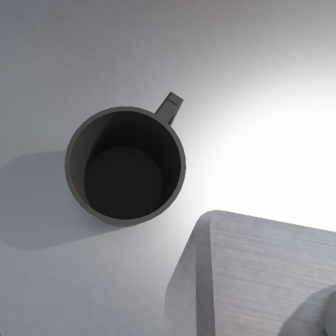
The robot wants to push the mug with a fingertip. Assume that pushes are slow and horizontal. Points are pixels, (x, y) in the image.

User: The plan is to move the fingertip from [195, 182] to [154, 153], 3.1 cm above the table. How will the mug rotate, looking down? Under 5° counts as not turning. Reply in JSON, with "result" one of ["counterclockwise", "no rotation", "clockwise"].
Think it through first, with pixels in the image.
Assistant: In the image, it goes mostly left.
The center of mass is at [128, 171].
The push's line passes above the center of mass.
Pushing left, above the center of mass, turns it counterclockwise.
Answer: {"result": "counterclockwise"}
